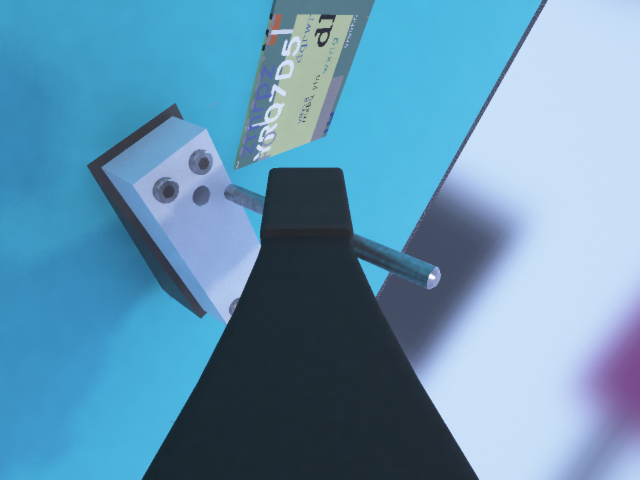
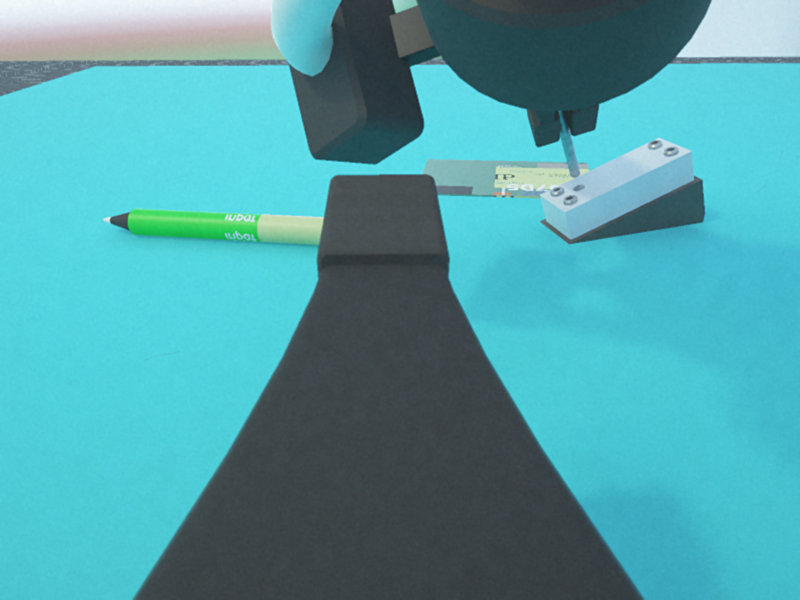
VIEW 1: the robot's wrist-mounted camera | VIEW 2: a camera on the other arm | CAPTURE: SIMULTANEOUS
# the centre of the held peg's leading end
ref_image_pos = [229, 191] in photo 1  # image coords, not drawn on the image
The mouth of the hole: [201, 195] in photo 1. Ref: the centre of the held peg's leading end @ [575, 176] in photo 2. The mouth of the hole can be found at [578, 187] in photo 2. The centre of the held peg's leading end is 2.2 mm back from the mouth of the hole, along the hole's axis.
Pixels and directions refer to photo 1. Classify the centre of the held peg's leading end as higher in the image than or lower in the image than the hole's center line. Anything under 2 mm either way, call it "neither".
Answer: higher

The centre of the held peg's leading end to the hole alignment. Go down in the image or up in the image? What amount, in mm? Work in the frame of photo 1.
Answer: 3.8 mm down

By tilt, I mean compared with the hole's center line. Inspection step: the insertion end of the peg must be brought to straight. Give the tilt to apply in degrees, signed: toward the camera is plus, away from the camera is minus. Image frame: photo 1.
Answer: 1.8°

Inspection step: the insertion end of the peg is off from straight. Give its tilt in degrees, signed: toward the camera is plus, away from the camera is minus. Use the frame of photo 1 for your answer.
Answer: -1.8°

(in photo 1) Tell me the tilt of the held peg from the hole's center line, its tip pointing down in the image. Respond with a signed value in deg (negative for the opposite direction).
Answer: 1.4

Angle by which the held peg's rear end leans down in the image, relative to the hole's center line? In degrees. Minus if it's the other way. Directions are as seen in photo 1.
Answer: -1.4

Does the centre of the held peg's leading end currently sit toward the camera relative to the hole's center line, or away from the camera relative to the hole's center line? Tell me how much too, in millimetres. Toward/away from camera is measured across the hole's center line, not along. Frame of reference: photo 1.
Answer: 5.1 mm away

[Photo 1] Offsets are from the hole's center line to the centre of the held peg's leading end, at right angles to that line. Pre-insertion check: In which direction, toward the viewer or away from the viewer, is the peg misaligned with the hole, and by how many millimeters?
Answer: Away from the viewer, 5.1 mm
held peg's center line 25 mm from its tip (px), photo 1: [304, 223]
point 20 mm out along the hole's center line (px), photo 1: [259, 224]
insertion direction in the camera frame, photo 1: [-0.75, -0.36, 0.55]
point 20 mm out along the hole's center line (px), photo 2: [569, 143]
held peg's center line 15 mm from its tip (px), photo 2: [567, 143]
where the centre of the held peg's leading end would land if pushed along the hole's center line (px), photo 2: [576, 180]
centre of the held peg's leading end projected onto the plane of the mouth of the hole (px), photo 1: [223, 188]
